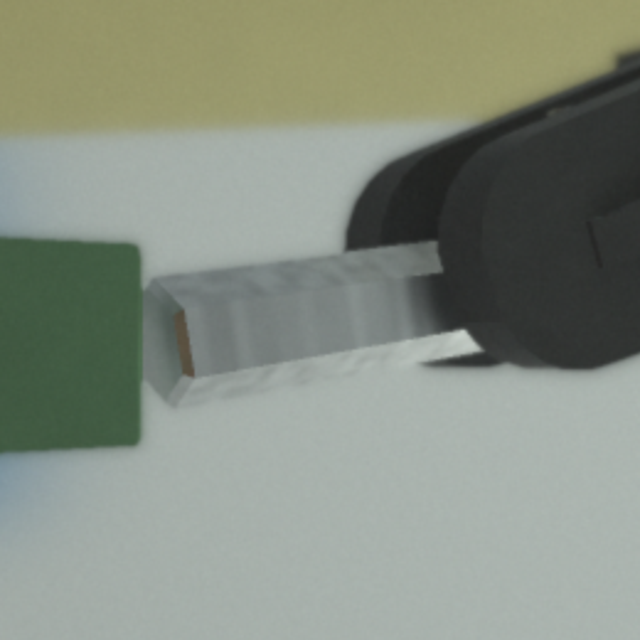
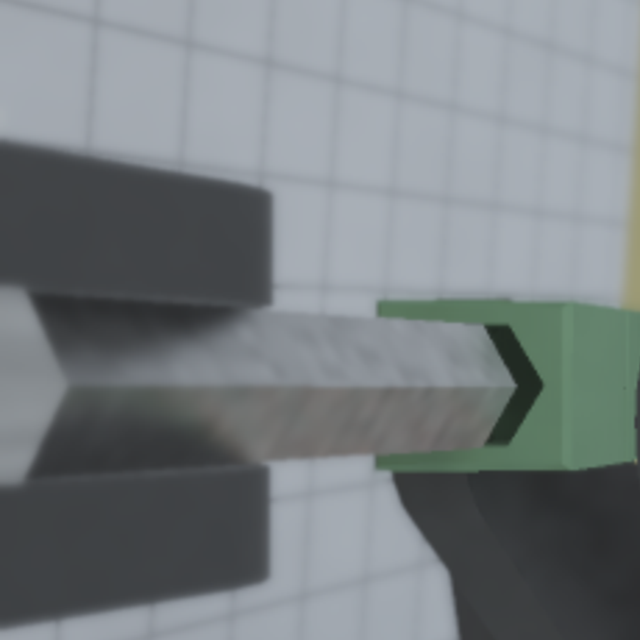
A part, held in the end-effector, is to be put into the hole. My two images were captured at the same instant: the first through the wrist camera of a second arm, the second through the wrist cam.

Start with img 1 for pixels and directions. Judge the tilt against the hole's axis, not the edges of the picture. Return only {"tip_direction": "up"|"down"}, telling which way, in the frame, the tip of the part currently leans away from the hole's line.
{"tip_direction": "down"}
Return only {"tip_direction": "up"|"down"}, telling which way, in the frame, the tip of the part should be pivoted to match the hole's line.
{"tip_direction": "up"}
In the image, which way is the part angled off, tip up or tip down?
Tip down
